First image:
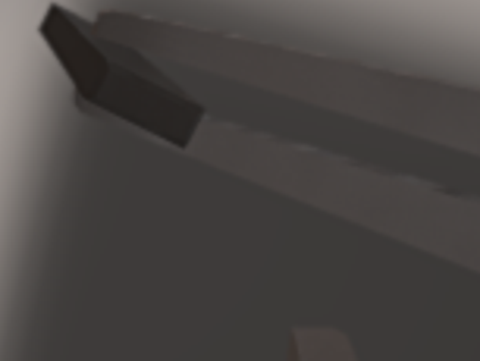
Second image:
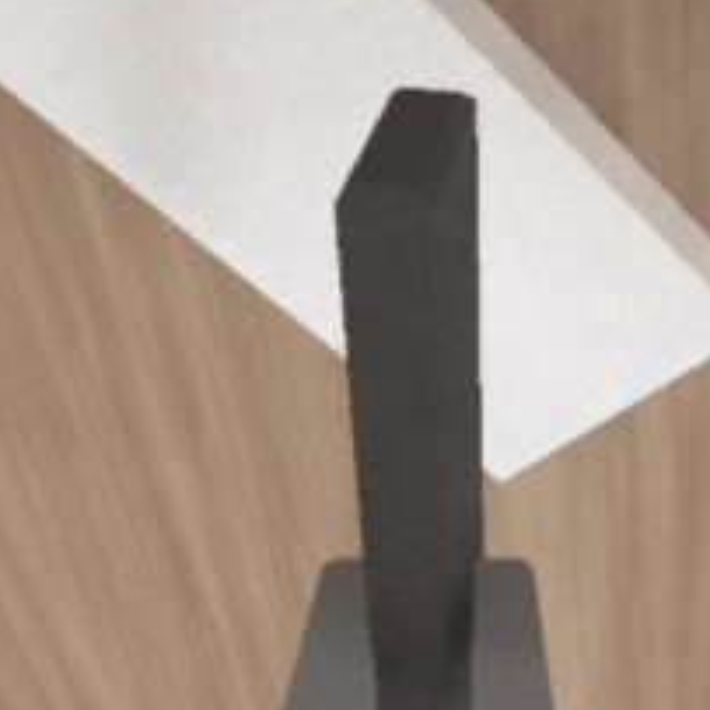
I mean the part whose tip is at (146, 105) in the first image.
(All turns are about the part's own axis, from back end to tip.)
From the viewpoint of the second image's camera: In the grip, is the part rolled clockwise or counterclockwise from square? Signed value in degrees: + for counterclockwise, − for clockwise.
-10
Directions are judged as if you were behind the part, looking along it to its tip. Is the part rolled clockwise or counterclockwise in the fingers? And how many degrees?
Counterclockwise, 10°
